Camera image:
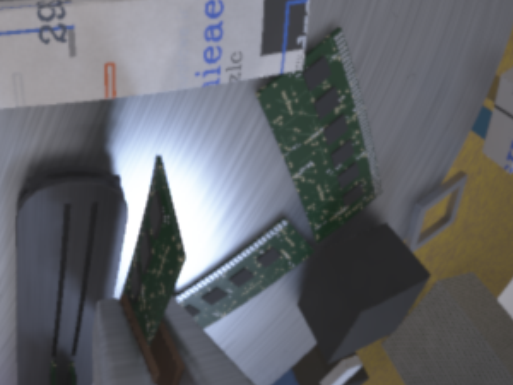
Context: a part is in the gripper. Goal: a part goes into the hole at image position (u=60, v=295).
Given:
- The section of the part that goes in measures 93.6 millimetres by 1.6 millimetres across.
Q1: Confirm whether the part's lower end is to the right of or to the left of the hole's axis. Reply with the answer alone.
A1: right
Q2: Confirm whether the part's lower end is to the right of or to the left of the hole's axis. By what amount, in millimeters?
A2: right, 25.0 mm
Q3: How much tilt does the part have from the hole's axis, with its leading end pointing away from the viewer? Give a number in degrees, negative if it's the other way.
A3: -1
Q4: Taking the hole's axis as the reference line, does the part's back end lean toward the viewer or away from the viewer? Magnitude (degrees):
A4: away, 1°
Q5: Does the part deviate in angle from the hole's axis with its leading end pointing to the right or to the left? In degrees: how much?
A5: right, 6°
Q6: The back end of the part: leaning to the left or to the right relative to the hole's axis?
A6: left
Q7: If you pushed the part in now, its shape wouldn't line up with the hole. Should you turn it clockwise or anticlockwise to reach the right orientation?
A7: Turn it anticlockwise.
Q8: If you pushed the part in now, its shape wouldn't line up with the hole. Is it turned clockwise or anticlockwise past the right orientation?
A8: It's turned clockwise past it.
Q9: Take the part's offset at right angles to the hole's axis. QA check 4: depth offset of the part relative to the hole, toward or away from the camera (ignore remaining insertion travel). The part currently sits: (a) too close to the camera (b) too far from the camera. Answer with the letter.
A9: a
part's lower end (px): (130, 267)
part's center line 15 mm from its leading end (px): (133, 303)
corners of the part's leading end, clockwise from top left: (154, 161), (159, 161), (111, 335), (107, 335)
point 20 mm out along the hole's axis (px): (62, 338)
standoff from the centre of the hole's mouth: 9.3 mm
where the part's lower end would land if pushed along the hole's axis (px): (125, 248)
